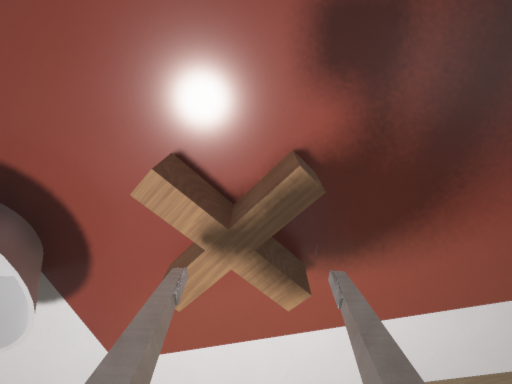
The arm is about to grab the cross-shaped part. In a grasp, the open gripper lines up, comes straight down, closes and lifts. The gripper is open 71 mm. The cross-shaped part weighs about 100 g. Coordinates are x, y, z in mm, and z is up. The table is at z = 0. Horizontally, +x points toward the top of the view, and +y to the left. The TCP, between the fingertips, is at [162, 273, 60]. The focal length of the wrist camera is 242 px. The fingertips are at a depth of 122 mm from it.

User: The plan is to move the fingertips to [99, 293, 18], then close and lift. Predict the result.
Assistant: A finger hits the cross-shaped part on the way in.

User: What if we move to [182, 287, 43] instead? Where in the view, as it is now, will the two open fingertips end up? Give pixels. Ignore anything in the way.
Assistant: [165, 220] and [299, 222]

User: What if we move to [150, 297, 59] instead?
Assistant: [146, 288] and [280, 291]

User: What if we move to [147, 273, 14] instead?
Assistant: [208, 241] and [309, 243]

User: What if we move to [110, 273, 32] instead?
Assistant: [207, 301] and [309, 303]

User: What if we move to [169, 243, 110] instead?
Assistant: [236, 377] and [474, 383]

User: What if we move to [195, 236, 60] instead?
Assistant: [261, 216] and [422, 219]

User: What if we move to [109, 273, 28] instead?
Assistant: [209, 296] and [308, 298]

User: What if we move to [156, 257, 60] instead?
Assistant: [220, 282] and [359, 285]
